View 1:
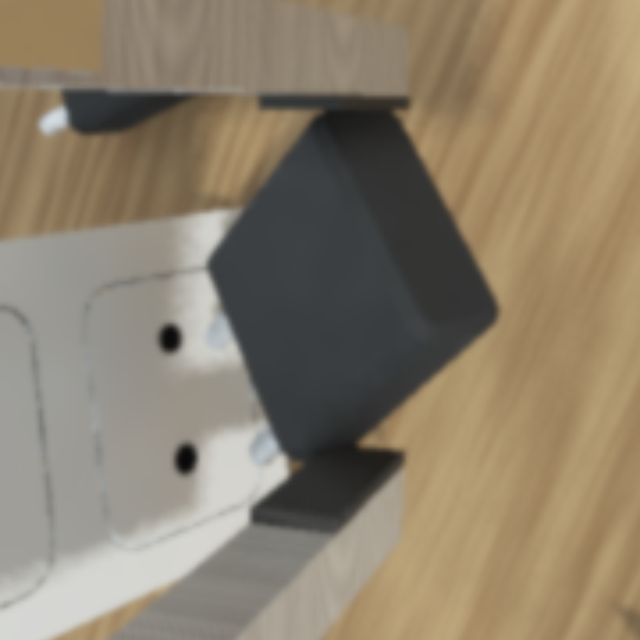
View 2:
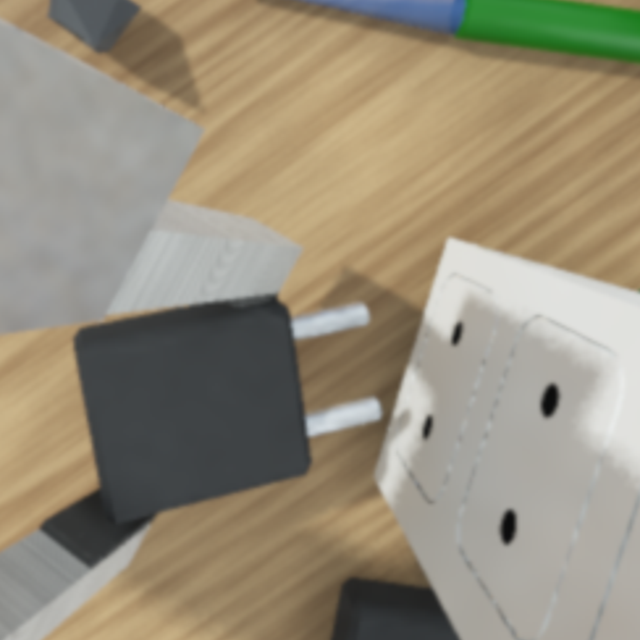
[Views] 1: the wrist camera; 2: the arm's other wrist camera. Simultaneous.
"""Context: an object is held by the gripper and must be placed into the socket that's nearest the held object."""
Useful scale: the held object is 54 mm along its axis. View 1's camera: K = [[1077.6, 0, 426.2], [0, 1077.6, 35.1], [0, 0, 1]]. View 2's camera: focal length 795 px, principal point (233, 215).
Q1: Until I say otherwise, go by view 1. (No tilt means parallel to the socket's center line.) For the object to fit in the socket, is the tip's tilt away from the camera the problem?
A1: Yes
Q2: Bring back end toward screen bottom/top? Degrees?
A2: Toward screen bottom, 23°
